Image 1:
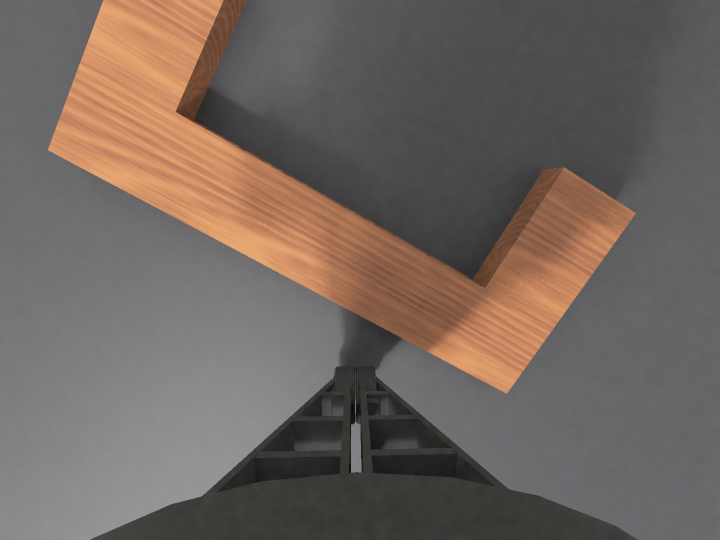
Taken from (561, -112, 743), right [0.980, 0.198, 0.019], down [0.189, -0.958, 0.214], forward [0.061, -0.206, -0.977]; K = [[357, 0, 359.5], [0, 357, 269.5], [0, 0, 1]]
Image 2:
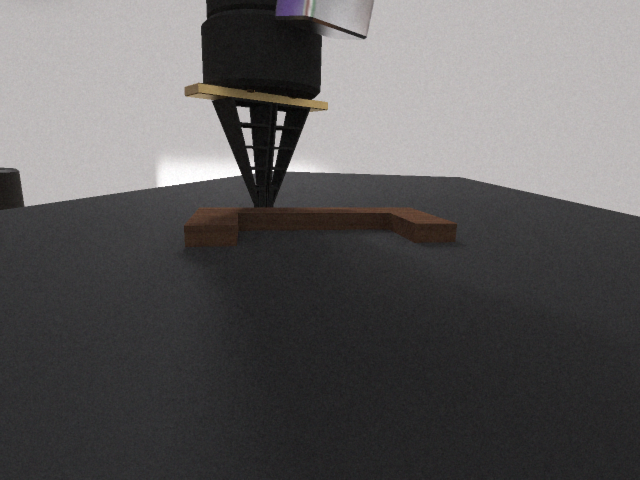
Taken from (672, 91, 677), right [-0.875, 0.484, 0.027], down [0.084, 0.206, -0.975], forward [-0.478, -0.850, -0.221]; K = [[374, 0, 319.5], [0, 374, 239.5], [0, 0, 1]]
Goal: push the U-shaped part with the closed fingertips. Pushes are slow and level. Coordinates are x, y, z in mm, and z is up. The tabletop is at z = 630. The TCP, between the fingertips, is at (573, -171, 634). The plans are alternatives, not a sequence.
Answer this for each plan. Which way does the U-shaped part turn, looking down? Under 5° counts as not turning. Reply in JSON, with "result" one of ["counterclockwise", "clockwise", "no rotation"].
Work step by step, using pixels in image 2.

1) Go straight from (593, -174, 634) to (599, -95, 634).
Center of mass: (316, 221)
Path: (237, 213) to (269, 235)
Looking along the push, its line passes 39 mm right of the center of mass.
Pushing on the right turns it counterclockwise.
Answer: {"result": "counterclockwise"}

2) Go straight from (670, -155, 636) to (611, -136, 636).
Center of mass: (316, 221)
Path: (118, 221) to (226, 220)
Looking along the push, its line passes 1 mm left of the center of mass.
That leaves almost no lever to turn it.
Answer: {"result": "no rotation"}
